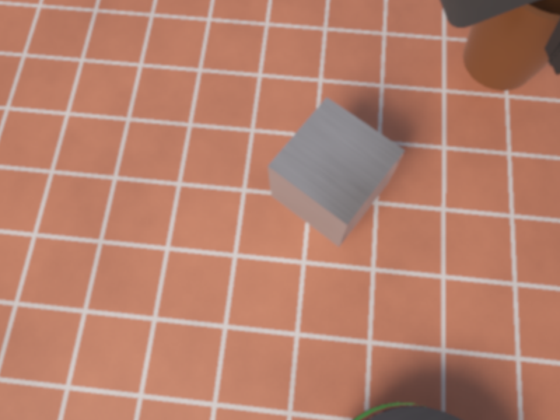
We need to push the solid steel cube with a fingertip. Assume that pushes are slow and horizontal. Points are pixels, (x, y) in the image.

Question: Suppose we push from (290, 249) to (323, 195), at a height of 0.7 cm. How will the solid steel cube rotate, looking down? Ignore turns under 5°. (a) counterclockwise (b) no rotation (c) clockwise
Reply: b
